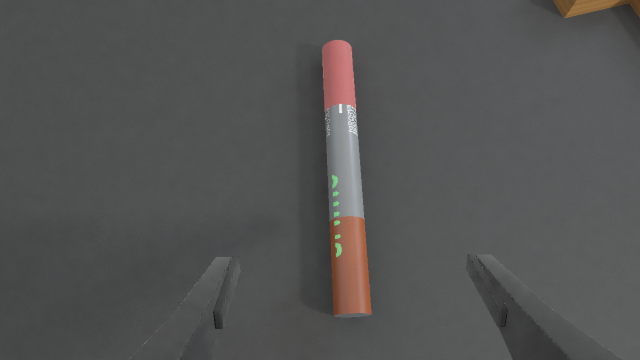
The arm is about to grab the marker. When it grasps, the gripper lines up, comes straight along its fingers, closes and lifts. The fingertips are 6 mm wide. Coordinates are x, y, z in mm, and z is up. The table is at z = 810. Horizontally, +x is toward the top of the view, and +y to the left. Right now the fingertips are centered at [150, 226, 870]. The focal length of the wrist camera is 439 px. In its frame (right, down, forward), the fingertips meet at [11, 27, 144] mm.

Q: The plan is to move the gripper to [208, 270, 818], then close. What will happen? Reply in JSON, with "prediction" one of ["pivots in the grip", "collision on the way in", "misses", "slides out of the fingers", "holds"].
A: {"prediction": "collision on the way in"}

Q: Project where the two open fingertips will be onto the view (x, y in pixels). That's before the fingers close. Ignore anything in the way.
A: [176, 166] and [328, 165]

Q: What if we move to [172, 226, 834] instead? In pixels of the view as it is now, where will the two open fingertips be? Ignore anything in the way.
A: [257, 228] and [432, 227]

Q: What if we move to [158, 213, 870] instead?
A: [279, 237] and [500, 235]

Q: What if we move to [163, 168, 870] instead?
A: [414, 224] and [633, 223]

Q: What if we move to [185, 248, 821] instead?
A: [215, 208] and [376, 207]

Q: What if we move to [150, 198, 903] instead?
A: [323, 233] and [611, 231]

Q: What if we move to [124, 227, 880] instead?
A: [222, 345] and [485, 343]

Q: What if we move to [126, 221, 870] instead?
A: [249, 339] and [491, 337]
